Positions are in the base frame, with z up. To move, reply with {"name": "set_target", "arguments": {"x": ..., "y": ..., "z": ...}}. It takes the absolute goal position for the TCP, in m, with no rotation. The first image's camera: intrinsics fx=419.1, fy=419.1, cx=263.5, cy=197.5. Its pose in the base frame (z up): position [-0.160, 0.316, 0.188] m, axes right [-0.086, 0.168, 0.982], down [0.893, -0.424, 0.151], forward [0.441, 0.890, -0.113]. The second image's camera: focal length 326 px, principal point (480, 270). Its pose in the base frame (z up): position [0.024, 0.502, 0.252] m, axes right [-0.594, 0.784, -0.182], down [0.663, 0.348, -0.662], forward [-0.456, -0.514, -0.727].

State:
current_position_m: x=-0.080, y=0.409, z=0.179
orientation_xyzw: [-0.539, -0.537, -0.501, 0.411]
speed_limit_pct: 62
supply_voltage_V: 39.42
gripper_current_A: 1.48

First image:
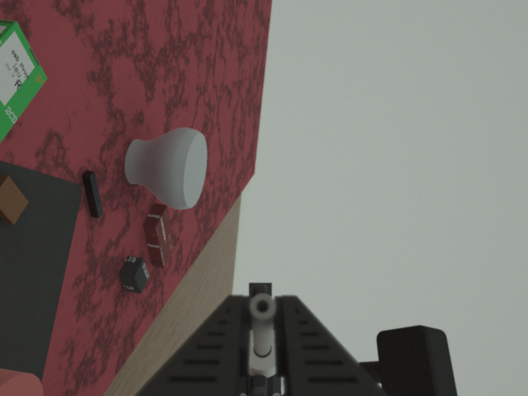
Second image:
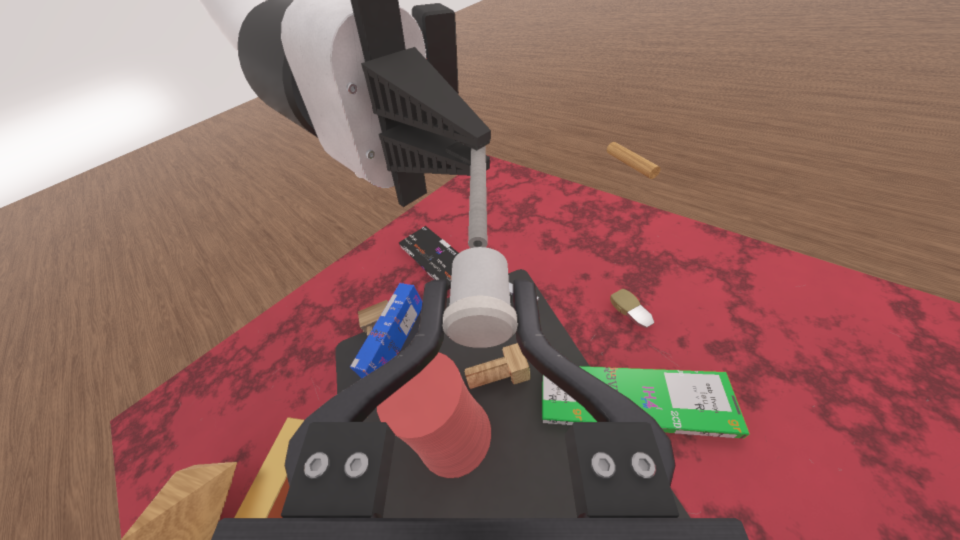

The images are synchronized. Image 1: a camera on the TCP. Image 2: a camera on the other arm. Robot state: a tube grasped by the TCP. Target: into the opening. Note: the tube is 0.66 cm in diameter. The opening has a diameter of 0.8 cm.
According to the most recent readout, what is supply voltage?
39.42 V

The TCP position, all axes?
x=-0.080, y=0.409, z=0.179
